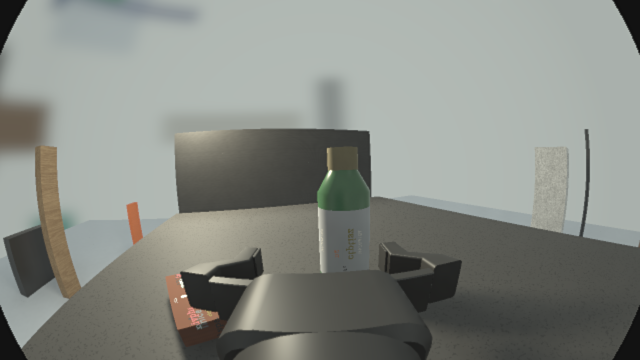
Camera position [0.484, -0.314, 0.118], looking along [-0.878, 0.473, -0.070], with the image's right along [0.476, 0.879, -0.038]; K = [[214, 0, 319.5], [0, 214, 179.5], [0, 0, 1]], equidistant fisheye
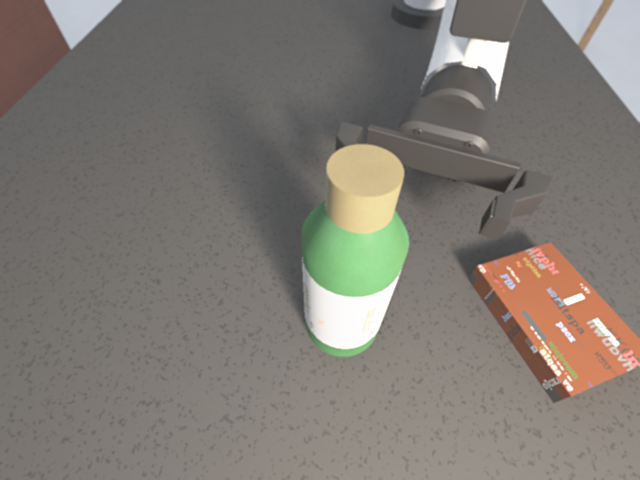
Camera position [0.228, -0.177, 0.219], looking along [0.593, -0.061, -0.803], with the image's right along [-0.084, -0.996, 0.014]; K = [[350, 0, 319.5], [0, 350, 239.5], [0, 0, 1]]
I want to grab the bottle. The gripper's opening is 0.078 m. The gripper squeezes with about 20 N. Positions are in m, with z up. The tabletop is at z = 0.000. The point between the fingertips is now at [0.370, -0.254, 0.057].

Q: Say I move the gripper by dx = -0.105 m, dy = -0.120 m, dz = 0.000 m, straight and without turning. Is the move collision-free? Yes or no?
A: Yes
